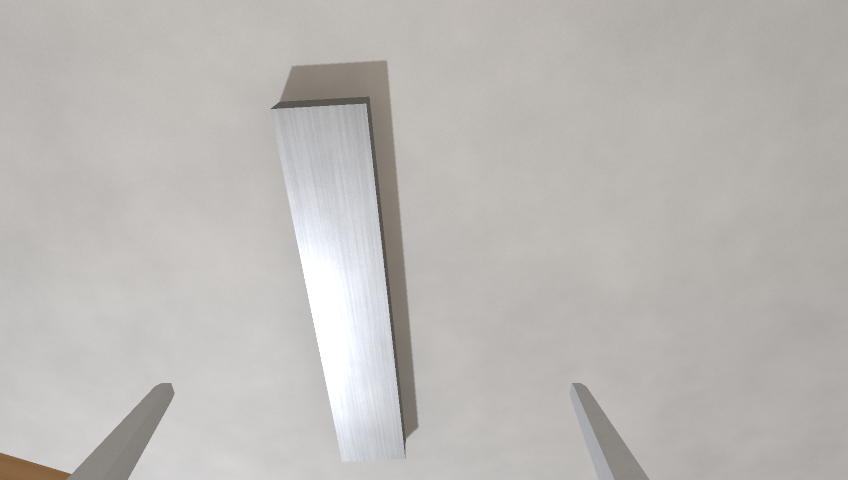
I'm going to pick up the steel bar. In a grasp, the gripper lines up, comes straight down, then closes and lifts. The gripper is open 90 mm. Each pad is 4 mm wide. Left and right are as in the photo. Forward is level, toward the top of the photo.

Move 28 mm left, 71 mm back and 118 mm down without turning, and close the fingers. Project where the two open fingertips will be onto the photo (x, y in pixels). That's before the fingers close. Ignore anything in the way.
(258, 319) and (432, 320)

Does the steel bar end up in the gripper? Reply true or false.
true
